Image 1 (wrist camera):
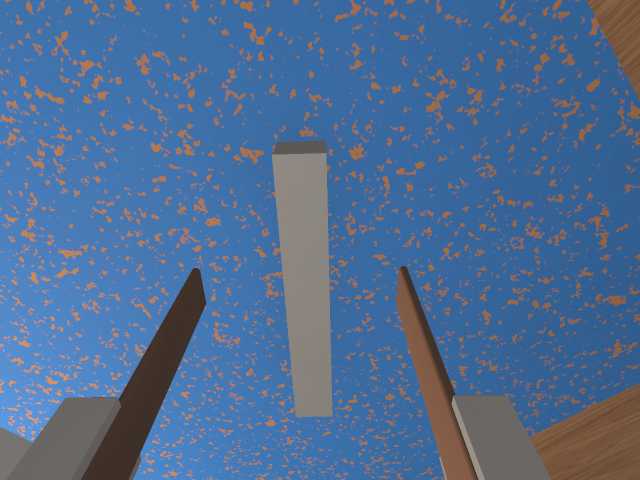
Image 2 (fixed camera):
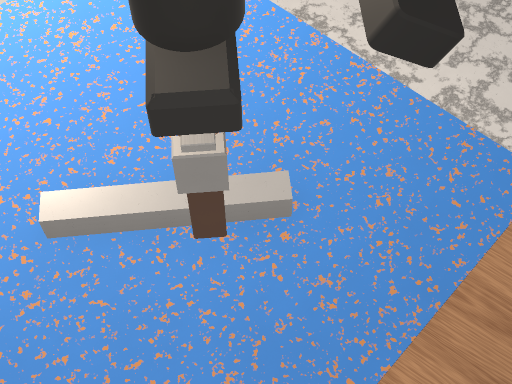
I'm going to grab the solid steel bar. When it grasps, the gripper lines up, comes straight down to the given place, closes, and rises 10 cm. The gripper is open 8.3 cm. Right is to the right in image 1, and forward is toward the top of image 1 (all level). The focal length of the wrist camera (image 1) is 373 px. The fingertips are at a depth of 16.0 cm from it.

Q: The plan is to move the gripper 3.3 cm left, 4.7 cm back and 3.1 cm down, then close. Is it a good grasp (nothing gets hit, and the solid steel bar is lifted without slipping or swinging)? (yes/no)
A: no

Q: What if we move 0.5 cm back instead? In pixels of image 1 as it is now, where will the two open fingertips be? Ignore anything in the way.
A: [205, 296] and [395, 295]

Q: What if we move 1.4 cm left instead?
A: [170, 286] and [363, 284]
